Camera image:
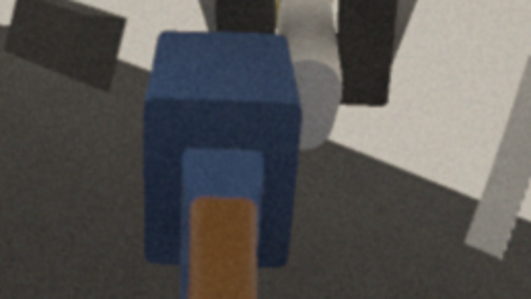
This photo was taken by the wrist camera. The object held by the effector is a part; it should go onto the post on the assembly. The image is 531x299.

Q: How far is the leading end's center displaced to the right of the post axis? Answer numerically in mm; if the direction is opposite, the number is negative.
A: -10.3
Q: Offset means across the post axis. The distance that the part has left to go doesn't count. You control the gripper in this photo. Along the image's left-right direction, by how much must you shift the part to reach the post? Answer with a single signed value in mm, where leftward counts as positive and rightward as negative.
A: -10.3 mm
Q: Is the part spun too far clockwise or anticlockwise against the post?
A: anticlockwise
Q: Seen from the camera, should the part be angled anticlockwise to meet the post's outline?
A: No
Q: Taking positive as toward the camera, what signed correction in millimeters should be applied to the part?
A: +0.9 mm
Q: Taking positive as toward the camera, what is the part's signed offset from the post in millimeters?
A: -0.9 mm
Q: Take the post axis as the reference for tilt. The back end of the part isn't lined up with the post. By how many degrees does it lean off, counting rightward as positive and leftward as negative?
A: +5°
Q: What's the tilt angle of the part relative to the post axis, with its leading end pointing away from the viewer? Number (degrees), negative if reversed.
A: 0
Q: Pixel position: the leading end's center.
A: [219, 106]
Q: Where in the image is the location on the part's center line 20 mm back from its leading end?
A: [219, 192]
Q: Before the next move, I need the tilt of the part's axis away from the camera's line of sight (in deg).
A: 25
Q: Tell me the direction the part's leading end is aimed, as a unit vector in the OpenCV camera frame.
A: [-0.01, -0.51, 0.86]
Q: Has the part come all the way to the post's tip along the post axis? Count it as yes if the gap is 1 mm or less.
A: yes
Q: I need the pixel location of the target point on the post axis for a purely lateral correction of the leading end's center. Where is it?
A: [305, 108]
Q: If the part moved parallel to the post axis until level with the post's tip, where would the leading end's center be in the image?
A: [220, 103]
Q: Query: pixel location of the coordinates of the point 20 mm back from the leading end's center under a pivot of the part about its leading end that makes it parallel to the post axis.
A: [201, 189]
